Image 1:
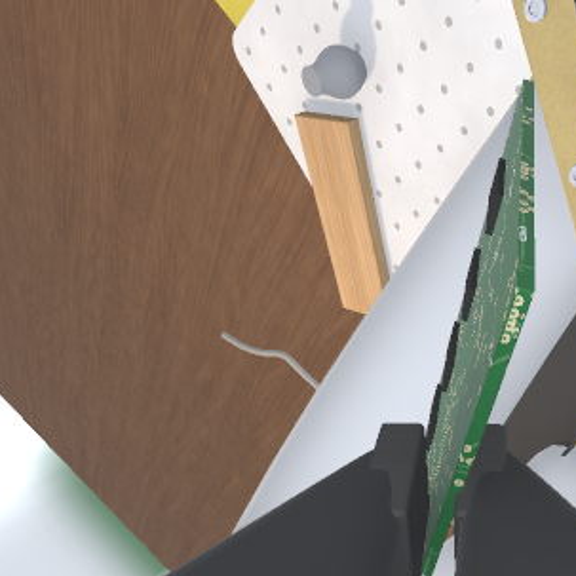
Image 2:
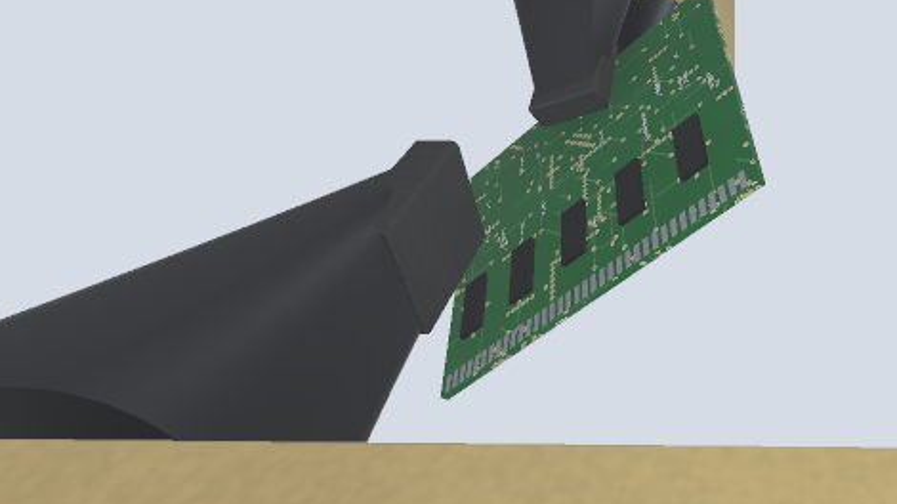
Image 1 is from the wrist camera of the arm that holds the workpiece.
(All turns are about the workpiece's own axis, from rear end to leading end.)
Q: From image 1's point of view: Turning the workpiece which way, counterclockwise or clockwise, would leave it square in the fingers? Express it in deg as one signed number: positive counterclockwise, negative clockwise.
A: 16
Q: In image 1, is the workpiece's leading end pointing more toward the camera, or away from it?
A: away
